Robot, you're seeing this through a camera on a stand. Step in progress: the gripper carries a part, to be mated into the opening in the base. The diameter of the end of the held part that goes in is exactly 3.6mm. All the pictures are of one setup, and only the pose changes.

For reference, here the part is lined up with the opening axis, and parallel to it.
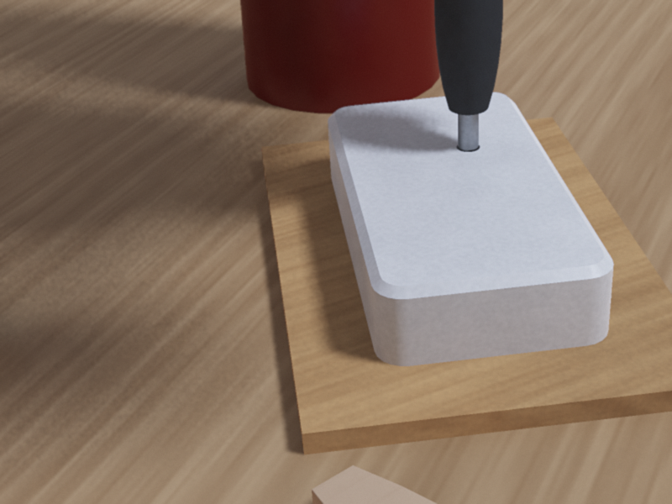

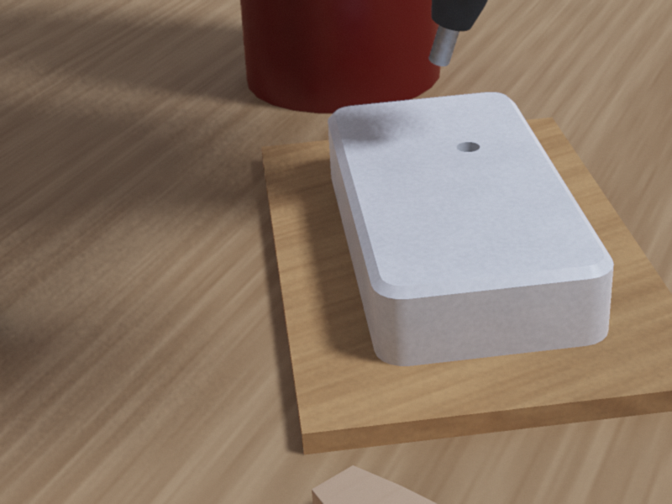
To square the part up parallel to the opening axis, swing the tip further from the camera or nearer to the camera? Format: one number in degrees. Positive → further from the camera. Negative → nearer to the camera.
-4
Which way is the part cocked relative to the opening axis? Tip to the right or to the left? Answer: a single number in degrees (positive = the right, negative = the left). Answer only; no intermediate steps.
-17
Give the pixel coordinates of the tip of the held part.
(438, 61)
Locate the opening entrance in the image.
(468, 147)

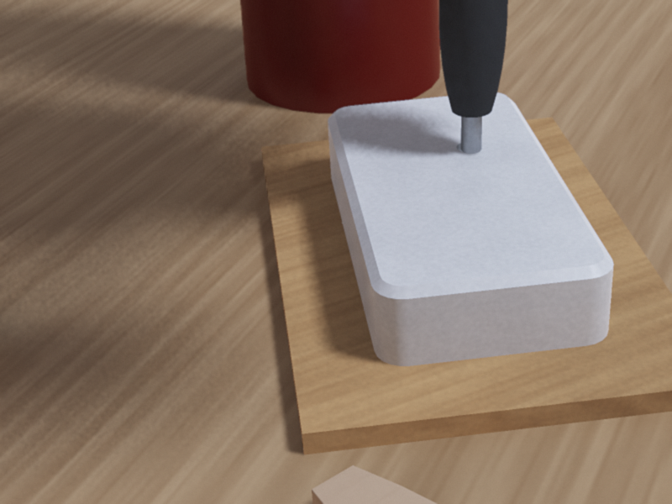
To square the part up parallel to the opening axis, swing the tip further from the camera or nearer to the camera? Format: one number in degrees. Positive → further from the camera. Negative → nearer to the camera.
1
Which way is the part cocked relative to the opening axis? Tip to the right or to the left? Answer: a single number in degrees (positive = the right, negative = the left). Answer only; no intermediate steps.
-1
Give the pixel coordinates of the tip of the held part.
(471, 149)
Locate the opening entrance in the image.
(468, 147)

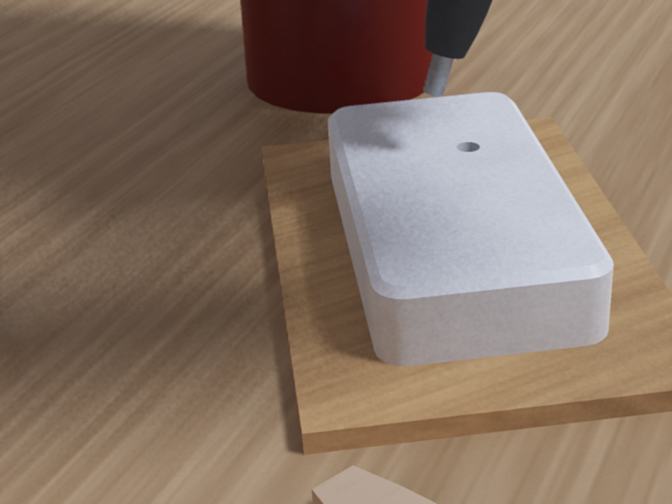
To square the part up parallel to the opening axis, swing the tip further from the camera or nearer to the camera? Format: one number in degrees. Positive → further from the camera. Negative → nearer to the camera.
5
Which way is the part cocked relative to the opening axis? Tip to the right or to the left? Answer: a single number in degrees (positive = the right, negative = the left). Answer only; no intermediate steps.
-16
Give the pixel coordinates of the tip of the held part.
(433, 92)
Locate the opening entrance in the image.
(468, 147)

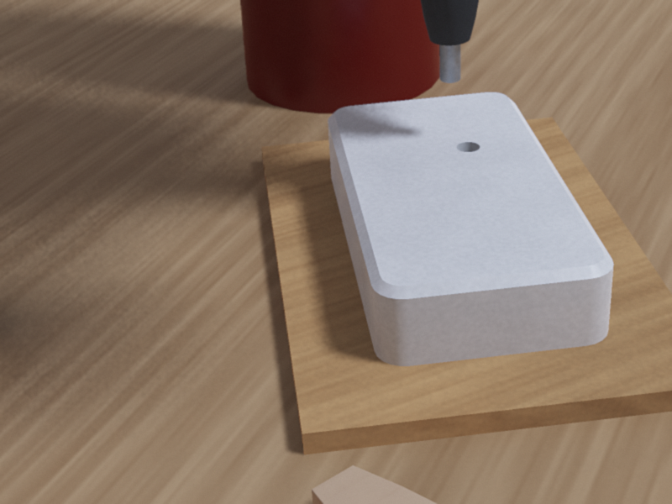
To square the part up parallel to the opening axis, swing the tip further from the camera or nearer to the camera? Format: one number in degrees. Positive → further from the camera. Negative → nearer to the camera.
0
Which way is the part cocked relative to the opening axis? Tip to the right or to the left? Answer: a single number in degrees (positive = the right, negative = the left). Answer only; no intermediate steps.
0
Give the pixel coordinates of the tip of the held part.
(450, 79)
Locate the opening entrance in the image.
(468, 147)

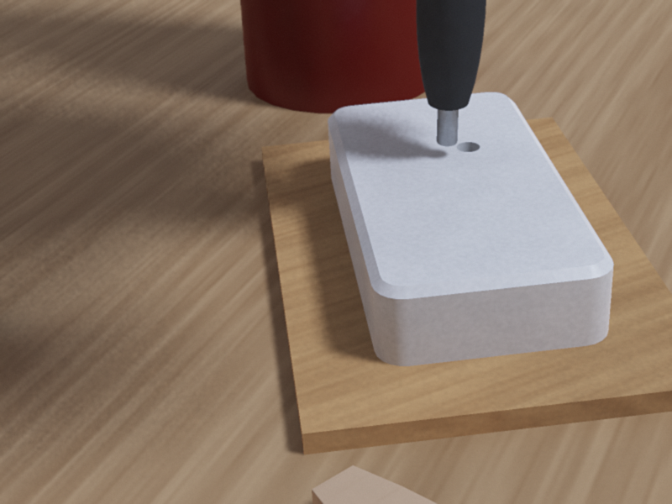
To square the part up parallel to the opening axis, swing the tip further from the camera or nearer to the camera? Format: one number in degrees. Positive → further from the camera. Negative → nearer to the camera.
-1
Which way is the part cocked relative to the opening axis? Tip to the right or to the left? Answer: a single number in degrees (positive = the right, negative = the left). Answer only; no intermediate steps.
-2
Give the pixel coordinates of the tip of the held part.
(446, 141)
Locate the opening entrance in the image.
(468, 147)
